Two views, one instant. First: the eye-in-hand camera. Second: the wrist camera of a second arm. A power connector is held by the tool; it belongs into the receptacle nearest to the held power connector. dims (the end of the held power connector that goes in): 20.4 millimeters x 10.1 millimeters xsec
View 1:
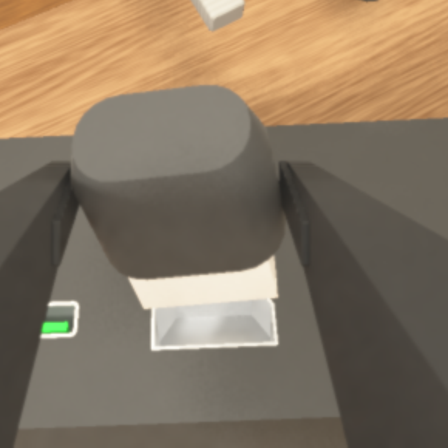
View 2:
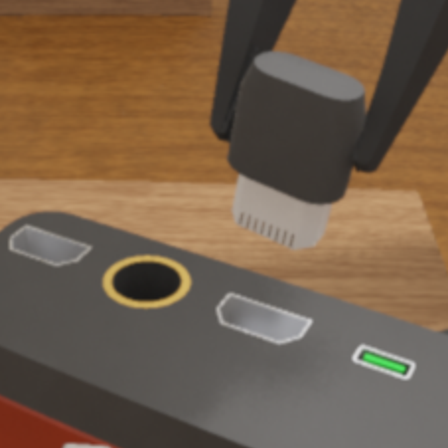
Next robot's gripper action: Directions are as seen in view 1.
Tilt the power connector's back end 8° right, pivoting on its tip. Move the power connector 3.7 mm away from the camera. Then slide it straight in.
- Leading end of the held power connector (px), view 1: [209, 270]
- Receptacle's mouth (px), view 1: [213, 313]
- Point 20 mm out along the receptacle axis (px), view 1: [209, 258]
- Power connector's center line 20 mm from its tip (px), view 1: [185, 204]
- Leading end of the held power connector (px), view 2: [274, 226]
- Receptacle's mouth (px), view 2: [260, 319]
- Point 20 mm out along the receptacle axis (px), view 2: [266, 248]
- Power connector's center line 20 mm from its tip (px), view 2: [292, 150]
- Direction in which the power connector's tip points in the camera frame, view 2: [-0.12, 0.75, 0.65]
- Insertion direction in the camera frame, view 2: [0.00, 0.80, 0.60]
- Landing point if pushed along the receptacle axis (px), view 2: [266, 311]
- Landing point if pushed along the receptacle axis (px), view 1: [214, 335]

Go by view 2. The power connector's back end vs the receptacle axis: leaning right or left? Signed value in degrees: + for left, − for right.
-7

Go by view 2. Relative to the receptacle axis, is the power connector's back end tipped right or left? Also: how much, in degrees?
7° right

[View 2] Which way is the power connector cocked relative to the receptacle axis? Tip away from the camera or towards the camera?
Away

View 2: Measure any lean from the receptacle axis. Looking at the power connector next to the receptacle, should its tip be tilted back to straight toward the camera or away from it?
Its tip should be tilted back toward the camera.
